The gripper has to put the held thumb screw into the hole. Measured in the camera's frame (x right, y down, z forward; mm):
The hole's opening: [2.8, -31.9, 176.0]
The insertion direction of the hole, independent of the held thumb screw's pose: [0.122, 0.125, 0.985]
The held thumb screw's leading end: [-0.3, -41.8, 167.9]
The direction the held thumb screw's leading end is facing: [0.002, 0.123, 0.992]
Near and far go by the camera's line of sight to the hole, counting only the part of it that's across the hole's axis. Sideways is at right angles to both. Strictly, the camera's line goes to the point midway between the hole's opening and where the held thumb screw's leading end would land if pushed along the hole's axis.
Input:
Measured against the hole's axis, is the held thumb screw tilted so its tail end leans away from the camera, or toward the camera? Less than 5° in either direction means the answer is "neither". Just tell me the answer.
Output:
neither

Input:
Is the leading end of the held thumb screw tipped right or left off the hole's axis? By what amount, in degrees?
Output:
left, 6°

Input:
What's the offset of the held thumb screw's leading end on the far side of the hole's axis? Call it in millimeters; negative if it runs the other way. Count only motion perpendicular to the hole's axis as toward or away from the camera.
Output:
9.0
